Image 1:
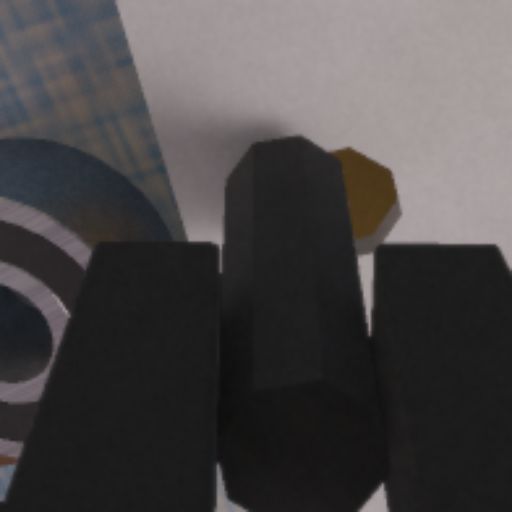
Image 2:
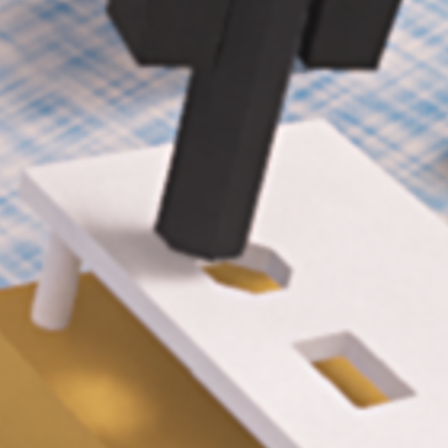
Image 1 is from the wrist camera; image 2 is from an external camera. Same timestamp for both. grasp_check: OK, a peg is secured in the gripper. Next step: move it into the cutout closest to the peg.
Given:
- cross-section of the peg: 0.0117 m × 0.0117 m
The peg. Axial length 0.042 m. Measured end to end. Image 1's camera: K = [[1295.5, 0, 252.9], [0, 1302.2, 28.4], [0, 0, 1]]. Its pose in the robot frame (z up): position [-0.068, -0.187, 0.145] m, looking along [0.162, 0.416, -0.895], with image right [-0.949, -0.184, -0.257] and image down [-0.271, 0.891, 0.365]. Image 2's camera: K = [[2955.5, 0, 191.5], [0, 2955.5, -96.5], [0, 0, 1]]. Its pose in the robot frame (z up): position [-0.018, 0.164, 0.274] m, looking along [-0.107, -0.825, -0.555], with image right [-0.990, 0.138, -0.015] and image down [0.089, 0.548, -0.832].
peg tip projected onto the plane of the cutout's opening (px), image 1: (286, 180)
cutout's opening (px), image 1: (338, 206)
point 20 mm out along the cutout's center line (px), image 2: (278, 129)
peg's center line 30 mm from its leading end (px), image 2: (252, 27)
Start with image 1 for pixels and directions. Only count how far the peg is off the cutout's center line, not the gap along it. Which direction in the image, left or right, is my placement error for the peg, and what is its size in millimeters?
Left, 5 mm
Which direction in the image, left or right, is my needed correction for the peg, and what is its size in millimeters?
Right, 5 mm
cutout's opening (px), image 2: (244, 265)
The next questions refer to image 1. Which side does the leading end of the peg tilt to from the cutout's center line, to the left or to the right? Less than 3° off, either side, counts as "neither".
neither
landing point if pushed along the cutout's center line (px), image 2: (196, 253)
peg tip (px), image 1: (287, 191)
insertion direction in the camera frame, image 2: [-0.21, 0.89, 0.41]
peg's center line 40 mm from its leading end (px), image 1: (301, 436)
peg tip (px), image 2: (201, 234)
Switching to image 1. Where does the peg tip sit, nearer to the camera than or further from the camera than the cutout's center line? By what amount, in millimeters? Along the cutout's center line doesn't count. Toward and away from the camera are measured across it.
nearer, 3 mm
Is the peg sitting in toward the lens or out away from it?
in
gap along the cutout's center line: 3 mm
